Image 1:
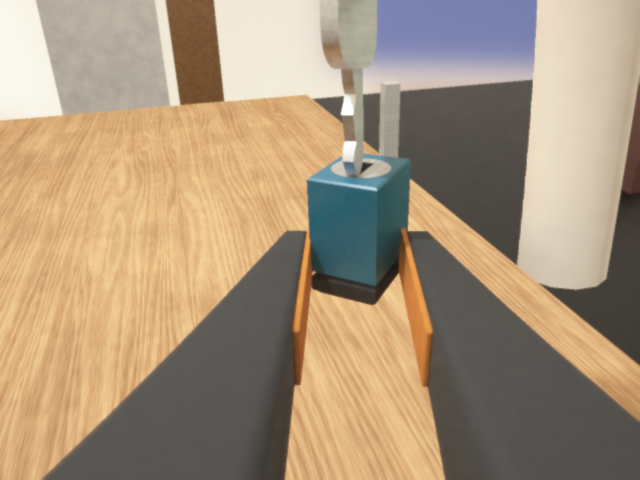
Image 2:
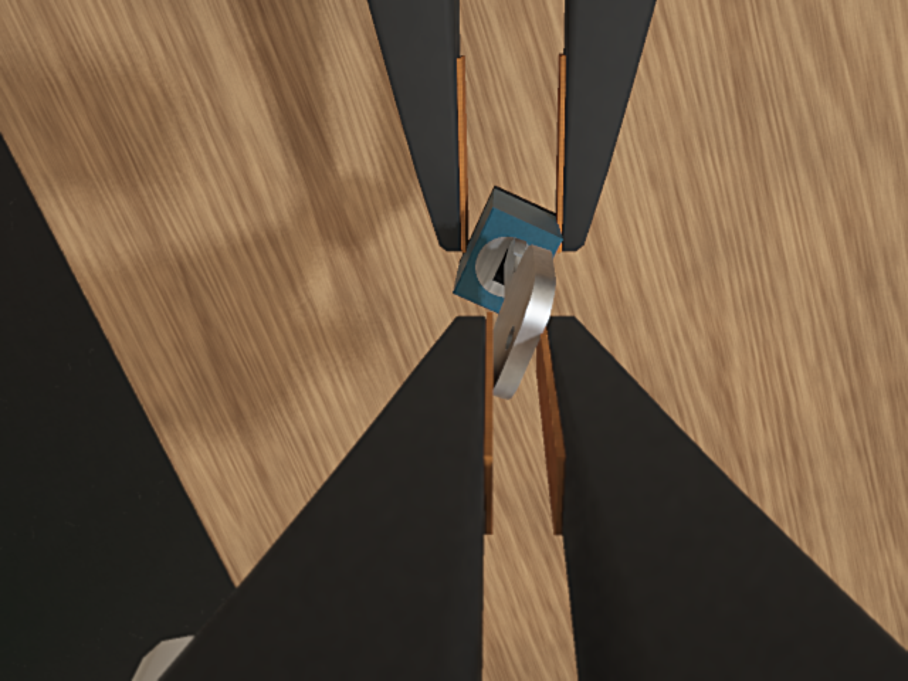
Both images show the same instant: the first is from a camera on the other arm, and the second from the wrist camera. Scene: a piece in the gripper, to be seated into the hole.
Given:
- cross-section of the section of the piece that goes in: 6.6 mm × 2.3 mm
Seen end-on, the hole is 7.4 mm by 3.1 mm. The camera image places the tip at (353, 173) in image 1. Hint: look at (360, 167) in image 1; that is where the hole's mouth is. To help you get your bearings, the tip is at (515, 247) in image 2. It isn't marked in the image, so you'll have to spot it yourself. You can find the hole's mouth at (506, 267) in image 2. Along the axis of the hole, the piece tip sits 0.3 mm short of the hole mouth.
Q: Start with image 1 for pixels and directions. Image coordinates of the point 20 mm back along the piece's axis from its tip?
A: (351, 71)

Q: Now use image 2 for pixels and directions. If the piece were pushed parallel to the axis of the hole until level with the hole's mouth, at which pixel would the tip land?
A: (515, 246)

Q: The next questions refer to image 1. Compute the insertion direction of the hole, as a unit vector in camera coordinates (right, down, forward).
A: [0.03, 0.90, 0.44]

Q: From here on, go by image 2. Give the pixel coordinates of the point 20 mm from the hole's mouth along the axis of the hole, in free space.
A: (506, 297)

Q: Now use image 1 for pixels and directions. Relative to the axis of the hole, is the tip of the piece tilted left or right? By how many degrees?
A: 1° right

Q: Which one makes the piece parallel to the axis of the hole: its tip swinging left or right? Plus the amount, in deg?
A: 1° left

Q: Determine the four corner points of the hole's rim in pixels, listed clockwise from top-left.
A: (346, 172), (361, 161), (374, 163), (360, 174)

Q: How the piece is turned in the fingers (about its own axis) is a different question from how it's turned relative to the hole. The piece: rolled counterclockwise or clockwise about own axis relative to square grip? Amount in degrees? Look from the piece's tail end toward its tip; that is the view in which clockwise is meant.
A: 20° clockwise

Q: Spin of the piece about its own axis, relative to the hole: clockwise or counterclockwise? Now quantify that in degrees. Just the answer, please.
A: 5° counterclockwise

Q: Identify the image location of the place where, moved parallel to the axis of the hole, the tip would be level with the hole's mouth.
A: (353, 174)

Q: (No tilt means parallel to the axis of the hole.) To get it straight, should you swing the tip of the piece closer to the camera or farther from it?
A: farther

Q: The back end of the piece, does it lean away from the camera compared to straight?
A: Yes

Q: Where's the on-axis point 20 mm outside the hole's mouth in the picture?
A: (361, 70)

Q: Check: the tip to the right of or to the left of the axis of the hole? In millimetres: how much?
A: 1.6 mm left

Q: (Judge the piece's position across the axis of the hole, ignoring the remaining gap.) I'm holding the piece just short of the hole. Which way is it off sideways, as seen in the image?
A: Left.

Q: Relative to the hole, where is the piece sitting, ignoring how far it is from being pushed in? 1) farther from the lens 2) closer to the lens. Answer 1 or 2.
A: 2

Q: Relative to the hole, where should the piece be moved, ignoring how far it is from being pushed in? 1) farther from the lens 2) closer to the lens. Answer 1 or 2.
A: 1

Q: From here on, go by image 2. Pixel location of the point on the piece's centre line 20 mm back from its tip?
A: (517, 290)

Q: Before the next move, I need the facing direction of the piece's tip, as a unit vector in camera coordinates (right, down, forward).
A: [0.04, -0.47, 0.88]

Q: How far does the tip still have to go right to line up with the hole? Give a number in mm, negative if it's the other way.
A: -1.6
